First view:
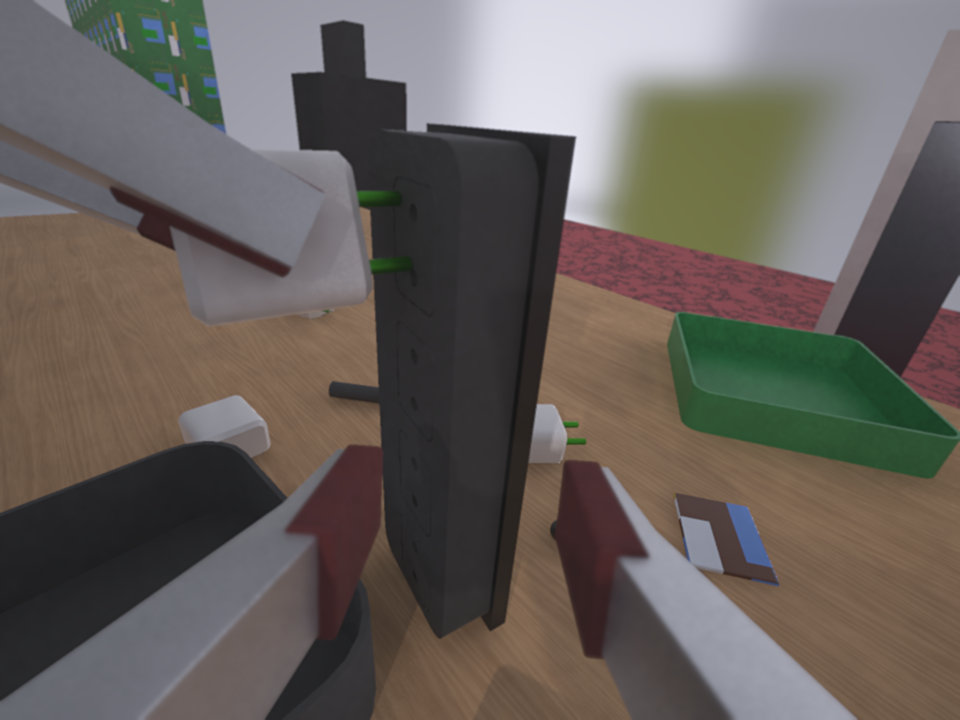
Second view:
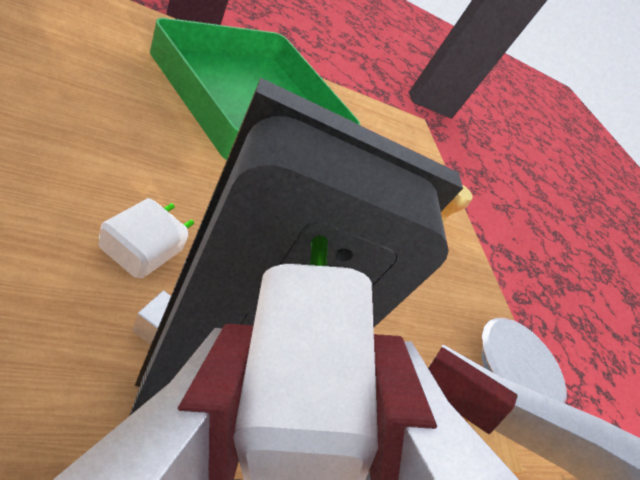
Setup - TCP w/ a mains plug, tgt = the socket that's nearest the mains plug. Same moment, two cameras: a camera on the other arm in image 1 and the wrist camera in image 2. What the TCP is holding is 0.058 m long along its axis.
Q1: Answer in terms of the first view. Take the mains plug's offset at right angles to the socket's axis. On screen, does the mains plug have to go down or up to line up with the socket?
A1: Down
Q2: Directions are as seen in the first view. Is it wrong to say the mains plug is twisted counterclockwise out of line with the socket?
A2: No
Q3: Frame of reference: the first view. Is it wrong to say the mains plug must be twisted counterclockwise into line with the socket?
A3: Yes
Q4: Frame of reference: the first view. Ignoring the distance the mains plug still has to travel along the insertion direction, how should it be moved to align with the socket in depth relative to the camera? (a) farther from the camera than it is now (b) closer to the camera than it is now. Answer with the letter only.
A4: b
